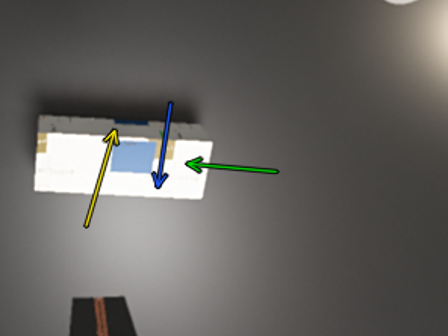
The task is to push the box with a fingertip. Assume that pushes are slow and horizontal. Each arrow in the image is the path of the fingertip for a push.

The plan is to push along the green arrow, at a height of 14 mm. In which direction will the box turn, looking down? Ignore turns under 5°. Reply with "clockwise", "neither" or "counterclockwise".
neither
